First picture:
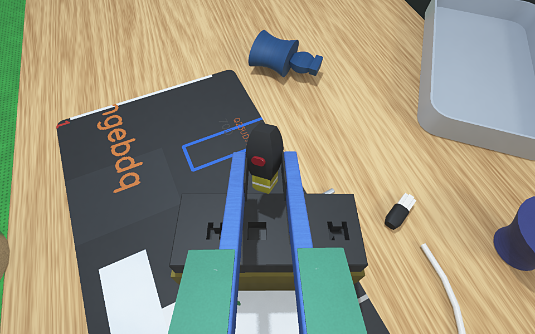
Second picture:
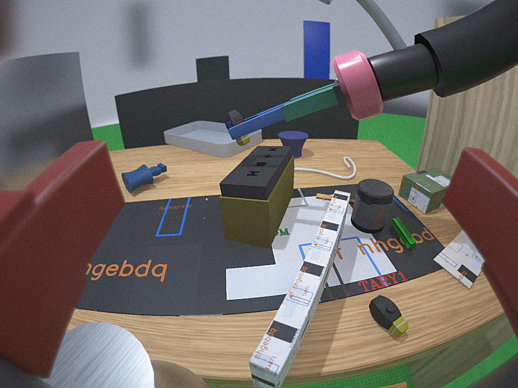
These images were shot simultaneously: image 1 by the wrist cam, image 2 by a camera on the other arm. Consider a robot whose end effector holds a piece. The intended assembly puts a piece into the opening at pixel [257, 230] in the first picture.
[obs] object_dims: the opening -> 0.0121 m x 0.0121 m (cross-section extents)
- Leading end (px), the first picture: (265, 188)
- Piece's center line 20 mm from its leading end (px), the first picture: (265, 161)
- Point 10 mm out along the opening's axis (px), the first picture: (257, 224)
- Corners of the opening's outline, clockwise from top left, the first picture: (248, 222), (266, 222), (266, 239), (247, 239)
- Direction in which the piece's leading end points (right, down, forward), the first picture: [0.01, 0.81, 0.59]
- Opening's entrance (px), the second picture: (260, 164)
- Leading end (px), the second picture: (245, 144)
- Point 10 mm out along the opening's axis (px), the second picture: (260, 156)
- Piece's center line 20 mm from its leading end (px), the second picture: (237, 128)
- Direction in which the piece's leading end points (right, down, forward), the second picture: [0.42, 0.83, 0.36]
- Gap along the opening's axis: 2.28 cm
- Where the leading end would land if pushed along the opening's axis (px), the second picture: (247, 162)
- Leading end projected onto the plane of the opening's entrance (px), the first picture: (264, 204)
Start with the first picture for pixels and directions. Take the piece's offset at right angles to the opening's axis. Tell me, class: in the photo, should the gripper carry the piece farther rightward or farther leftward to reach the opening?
It should carry it farther leftward.
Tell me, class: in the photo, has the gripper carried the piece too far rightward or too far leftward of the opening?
It has carried it too far rightward.
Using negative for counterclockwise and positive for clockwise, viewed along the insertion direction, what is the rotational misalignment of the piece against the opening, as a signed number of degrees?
+26°
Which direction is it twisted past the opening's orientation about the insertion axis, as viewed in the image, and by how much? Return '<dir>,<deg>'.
clockwise,26
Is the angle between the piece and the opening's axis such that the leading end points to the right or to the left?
Right
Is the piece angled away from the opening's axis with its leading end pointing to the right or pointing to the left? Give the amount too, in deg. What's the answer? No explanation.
2° right
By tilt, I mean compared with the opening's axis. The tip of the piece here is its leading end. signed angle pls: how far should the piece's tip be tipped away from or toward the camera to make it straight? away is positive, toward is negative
+20°
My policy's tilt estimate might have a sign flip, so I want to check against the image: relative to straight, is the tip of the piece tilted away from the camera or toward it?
The tip is tilted toward the camera.
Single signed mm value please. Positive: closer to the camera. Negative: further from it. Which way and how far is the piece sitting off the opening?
-18.7
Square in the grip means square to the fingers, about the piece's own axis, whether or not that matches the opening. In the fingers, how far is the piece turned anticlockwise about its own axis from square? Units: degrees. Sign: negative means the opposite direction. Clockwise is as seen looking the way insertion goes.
-26
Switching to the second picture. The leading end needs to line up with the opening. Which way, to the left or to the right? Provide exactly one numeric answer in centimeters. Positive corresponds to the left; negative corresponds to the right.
-1.53
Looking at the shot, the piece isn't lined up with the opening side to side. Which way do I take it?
Right
